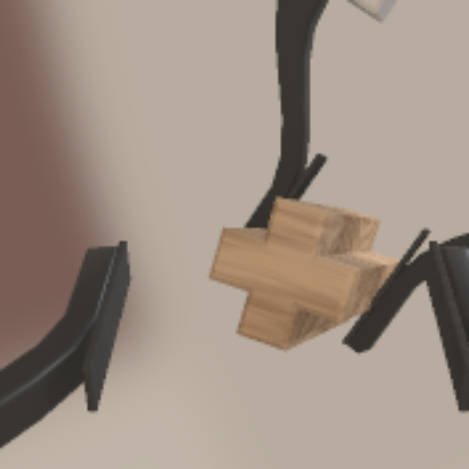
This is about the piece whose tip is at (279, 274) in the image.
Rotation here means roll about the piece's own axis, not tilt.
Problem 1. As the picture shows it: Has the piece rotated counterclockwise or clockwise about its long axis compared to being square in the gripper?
Counterclockwise

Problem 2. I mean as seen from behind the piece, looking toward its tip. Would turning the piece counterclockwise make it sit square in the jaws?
Yes
